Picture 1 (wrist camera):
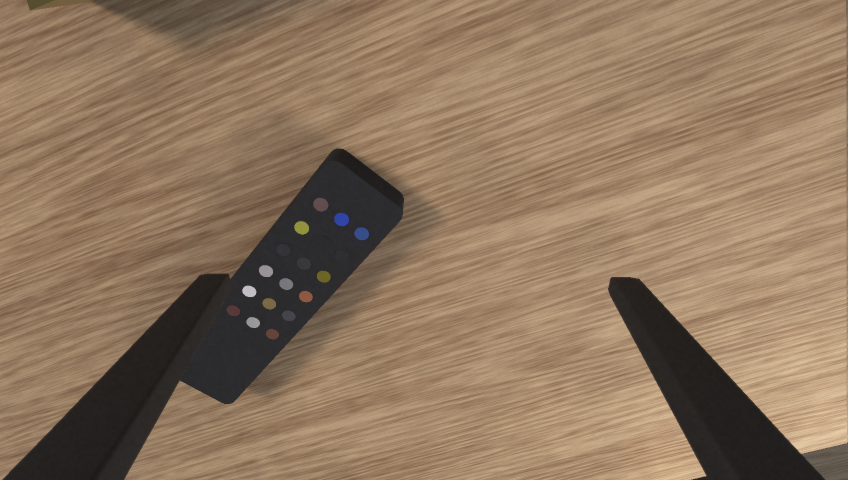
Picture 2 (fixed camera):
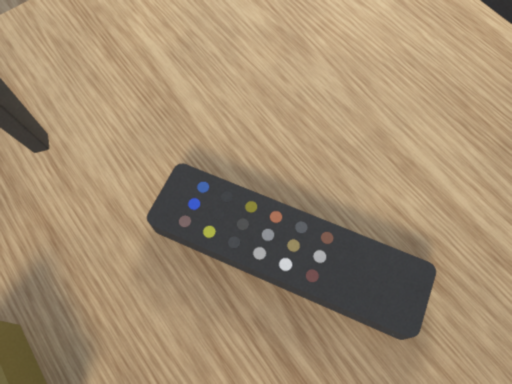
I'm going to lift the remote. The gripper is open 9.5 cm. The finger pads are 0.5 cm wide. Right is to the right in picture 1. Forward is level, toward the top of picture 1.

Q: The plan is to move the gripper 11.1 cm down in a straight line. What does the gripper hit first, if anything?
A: Nothing
